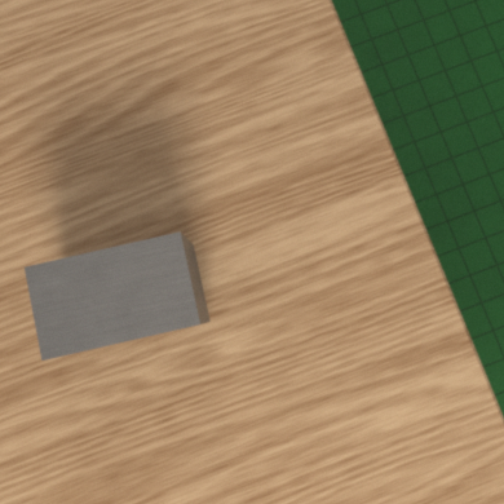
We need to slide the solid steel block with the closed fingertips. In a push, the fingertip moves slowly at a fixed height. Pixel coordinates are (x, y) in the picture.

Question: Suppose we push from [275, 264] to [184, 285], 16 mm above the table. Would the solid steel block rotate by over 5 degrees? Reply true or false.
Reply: false

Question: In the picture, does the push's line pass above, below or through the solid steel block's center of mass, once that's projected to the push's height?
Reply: Through it

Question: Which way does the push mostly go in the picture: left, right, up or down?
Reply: left
